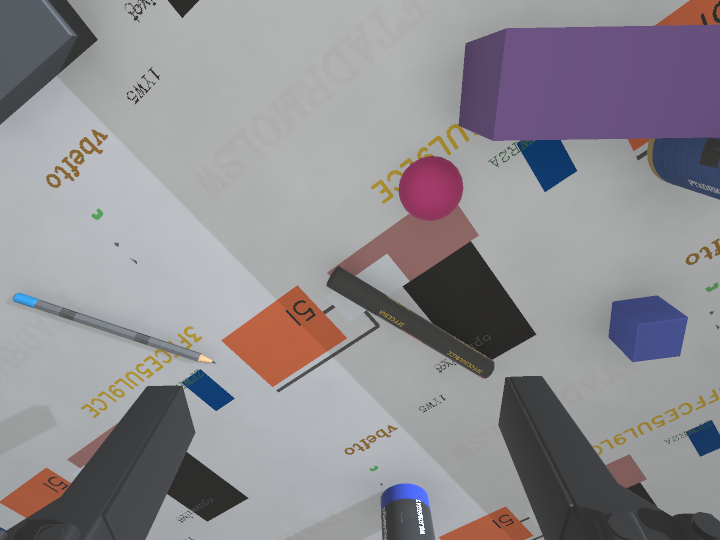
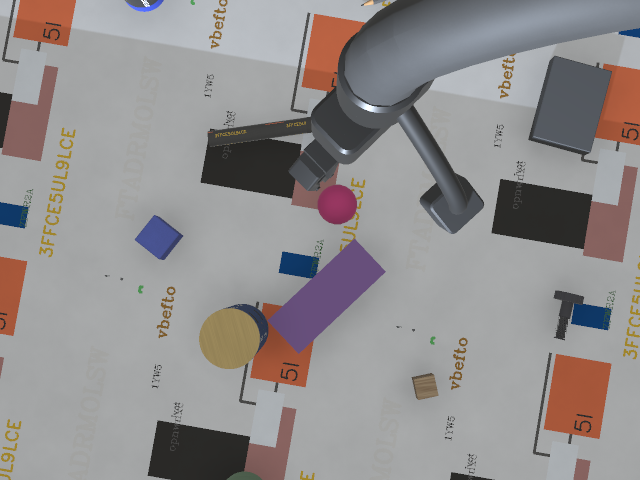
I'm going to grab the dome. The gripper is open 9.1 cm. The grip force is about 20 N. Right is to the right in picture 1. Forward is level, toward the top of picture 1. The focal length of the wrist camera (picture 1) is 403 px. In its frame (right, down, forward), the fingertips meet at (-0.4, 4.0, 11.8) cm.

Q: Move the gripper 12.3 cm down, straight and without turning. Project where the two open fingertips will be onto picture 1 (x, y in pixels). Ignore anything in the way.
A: (272, 250) and (432, 245)

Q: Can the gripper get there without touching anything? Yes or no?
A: Yes
